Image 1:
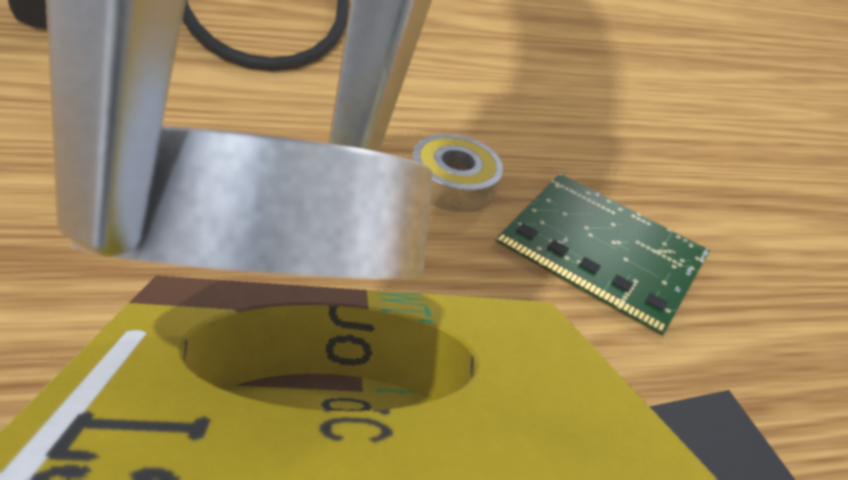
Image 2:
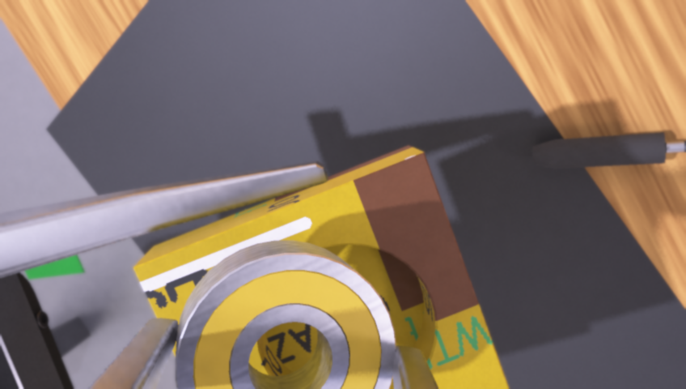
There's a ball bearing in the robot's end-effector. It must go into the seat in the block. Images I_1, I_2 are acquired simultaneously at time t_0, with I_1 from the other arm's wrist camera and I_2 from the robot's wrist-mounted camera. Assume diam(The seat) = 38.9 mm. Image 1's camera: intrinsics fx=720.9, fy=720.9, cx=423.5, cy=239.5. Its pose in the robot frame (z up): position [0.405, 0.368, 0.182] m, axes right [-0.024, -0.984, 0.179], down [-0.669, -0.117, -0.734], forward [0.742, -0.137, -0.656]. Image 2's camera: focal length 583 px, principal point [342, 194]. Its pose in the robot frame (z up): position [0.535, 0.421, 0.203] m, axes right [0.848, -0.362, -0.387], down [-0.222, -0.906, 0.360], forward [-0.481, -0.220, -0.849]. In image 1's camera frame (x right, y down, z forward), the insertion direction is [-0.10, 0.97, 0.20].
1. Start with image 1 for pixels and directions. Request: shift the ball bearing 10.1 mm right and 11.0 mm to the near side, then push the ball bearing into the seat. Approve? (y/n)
No. That move goes the wrong way. Tilt the ball bearing's rear end 11° to the near side, pivoting on its leading end. Shift the ball bearing 10.1 mm right and 11.0 mm to the far side. Then guide it straight in.
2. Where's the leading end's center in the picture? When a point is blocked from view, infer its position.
[256, 259]
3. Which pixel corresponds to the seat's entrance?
[333, 346]
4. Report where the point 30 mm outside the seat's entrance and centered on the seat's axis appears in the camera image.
[350, 123]
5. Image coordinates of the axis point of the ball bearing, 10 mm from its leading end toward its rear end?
[264, 172]
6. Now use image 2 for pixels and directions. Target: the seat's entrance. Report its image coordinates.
[348, 331]
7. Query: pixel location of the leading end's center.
[280, 339]
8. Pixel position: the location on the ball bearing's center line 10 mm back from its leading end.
[289, 358]
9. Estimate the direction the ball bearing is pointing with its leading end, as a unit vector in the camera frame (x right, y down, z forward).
[-0.26, -0.10, 0.96]
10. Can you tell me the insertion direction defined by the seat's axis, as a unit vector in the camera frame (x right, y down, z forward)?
[-0.07, -0.16, 0.98]
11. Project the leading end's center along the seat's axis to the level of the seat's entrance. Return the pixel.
[282, 312]
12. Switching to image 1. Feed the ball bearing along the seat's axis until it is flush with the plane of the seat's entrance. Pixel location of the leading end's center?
[249, 375]
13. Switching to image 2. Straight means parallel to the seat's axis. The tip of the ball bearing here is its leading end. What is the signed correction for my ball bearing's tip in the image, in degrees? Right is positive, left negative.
11°
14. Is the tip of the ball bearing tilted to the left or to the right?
The tip is tilted to the left.
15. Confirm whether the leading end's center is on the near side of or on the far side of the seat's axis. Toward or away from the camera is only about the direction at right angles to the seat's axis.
Near side
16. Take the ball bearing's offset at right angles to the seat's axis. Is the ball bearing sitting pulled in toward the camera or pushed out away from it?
Pulled in toward the camera, 5.7 mm.
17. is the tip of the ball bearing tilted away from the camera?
yes
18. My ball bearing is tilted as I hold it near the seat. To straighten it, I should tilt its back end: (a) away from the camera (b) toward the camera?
a
